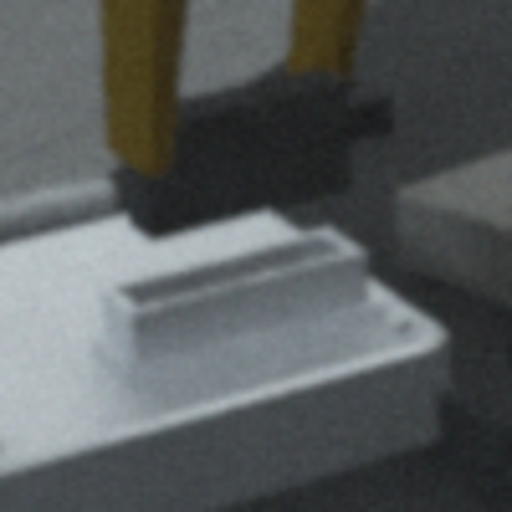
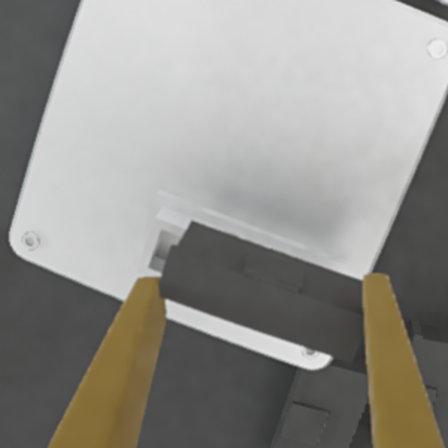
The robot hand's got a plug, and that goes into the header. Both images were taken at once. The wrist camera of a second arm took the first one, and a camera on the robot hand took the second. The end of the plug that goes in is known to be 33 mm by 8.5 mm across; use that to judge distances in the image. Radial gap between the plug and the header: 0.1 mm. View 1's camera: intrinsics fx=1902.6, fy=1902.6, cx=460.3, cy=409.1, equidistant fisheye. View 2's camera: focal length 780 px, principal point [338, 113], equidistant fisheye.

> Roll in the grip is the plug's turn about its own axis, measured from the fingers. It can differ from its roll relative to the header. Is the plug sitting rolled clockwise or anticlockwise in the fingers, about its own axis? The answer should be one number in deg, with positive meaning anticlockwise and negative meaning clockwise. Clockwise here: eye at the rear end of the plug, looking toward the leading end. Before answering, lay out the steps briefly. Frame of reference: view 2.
Across its leading end, its midline runs from [185, 239] to [354, 299]
Square in the fingers, that would run from [181, 270] to [360, 268]
So it's rolled about 22° clockwise
Answer: -22
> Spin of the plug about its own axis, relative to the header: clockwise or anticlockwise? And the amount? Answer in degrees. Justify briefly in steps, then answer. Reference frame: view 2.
Across its leading end, its midline runs from [185, 239] to [354, 299]
Matched to the header, that would run from [185, 237] to [353, 300]
So it's rolled about 1° anticlockwise
Answer: anticlockwise, 1°
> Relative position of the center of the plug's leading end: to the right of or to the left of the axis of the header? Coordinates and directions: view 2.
right
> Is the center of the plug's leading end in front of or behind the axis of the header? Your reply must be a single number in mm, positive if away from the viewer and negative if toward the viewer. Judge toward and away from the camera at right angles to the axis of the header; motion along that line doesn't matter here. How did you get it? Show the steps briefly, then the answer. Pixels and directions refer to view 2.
View 2: leading end at [269, 270], header at [234, 279]
View 1: leading end at [242, 207], header at [232, 269]
Let g be the gap along the axis, d the offset away from view 2's camera, and s the offset to the right in view 2
s ≈ 6.0 mm
In view 2 it looks -3.6 mm out along the axis: 0.38 g + 0.92 d - 0.05 s = -3.6
In view 1 it looks 8.9 mm out along the axis: 0.93 g - 0.33 d + 0.18 s = 8.9
Solving: g = 6.2 mm, d = -6.2 mm
Answer: -6.2
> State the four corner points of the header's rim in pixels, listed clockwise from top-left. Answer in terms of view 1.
[115, 287], [321, 234], [348, 251], [137, 307]
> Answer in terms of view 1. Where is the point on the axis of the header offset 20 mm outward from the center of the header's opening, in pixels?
[218, 138]
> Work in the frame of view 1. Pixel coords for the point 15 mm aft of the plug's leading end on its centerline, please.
[232, 111]
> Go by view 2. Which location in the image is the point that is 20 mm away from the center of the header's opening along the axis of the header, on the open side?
[221, 322]
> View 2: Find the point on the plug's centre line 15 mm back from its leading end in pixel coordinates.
[262, 303]
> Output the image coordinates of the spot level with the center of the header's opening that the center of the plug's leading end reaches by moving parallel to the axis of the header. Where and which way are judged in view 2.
[272, 258]
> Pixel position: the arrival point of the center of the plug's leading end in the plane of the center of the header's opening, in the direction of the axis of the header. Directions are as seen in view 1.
[246, 246]
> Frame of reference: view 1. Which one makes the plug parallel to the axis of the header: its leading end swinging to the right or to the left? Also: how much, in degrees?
0°
